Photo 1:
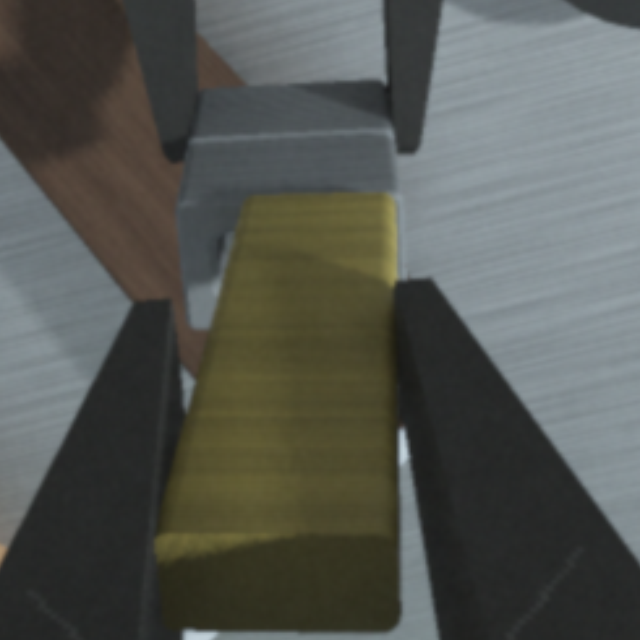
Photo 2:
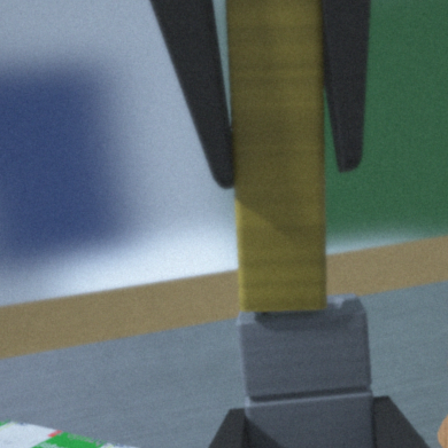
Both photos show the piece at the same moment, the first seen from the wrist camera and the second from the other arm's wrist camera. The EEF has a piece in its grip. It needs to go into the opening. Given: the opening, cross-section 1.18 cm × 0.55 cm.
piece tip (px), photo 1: [319, 225]
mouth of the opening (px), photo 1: [293, 264]
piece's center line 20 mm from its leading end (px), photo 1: [302, 362]
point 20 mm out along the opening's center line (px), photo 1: [290, 429]
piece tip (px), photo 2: [283, 304]
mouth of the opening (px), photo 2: [300, 306]
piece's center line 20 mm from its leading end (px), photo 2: [278, 155]
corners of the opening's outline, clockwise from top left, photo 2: [259, 305], [339, 298], [343, 306], [258, 314]
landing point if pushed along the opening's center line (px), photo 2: [284, 314]
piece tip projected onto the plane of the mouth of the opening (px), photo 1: [319, 216]
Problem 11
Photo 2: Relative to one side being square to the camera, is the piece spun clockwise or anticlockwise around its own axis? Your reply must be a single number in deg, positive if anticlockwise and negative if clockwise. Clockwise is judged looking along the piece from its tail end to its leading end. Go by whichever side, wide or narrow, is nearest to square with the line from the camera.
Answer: 0
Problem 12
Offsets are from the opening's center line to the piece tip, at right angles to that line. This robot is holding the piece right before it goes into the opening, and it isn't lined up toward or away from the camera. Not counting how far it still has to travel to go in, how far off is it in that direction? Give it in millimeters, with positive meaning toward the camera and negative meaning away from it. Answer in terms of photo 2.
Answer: +4.0 mm
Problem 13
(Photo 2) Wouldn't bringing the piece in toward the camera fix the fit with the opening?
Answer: No
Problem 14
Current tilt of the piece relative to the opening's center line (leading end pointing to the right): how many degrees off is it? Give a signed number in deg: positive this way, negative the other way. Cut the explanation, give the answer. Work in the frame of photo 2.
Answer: -3
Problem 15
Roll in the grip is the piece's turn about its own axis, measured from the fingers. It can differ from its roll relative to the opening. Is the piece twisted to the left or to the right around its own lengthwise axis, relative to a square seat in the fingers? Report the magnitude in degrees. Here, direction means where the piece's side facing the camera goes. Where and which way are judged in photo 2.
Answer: 1° left
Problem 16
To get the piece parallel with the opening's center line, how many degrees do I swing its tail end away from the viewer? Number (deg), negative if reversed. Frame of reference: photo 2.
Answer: 5
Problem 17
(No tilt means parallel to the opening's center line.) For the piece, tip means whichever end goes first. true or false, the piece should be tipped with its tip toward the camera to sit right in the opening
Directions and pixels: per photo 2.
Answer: true
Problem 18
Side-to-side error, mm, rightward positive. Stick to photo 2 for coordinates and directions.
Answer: -2.3 mm
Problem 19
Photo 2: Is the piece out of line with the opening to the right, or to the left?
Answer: left
